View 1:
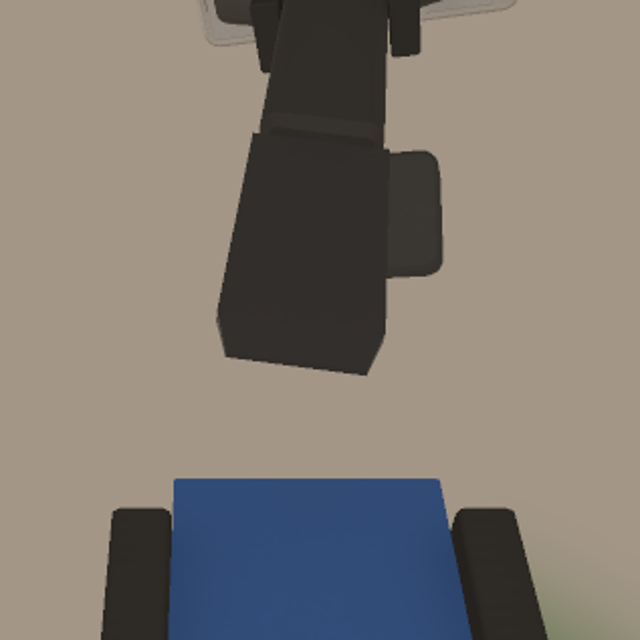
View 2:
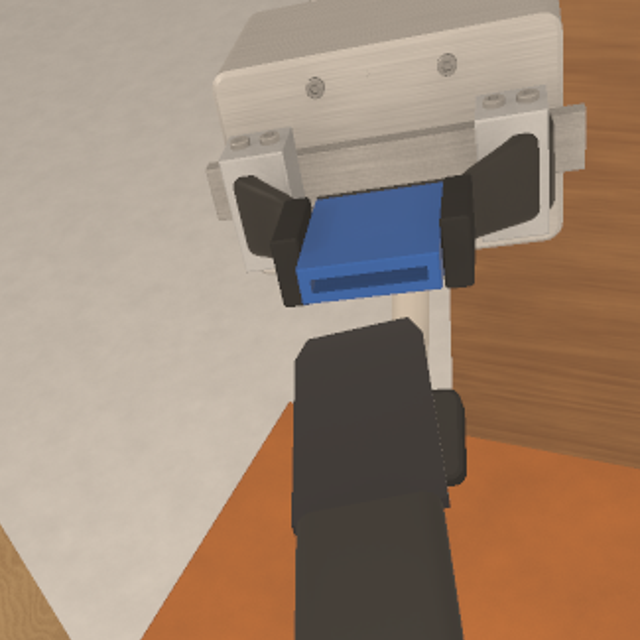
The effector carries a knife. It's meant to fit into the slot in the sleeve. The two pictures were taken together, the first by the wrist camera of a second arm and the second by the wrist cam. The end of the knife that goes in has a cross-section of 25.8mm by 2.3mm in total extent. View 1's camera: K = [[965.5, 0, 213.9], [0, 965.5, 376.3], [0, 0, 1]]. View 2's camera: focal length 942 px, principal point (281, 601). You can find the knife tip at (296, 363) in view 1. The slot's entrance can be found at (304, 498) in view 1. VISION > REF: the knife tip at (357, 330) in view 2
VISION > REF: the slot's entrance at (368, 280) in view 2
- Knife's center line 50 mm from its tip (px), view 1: (317, 170)
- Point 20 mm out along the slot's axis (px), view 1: (294, 382)
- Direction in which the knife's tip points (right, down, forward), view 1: [-0.14, 0.72, -0.69]
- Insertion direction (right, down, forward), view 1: [0.00, 0.72, -0.69]
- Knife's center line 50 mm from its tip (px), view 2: (367, 485)
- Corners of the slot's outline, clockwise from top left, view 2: (309, 280), (427, 265), (428, 279), (312, 293)
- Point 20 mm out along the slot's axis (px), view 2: (359, 327)
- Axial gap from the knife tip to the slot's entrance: 26.9 mm
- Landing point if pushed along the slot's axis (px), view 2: (369, 265)
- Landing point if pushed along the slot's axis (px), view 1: (308, 514)
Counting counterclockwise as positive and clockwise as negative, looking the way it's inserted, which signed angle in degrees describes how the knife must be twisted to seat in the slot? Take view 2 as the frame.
-3°
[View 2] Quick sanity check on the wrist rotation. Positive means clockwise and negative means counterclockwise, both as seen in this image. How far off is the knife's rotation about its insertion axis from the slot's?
-3°
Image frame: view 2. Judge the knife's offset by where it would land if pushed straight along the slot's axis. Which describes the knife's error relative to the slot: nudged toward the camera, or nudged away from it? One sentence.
It's nudged toward the camera.
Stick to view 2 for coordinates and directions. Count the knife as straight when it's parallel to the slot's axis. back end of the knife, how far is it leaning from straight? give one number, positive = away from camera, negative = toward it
-2°
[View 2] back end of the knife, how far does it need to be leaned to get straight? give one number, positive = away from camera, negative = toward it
+2°
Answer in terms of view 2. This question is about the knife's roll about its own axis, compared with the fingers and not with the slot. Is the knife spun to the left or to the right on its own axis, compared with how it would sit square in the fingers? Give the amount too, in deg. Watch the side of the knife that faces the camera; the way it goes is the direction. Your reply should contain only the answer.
Left, 15°
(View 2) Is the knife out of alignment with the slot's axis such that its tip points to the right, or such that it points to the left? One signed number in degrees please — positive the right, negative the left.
-7
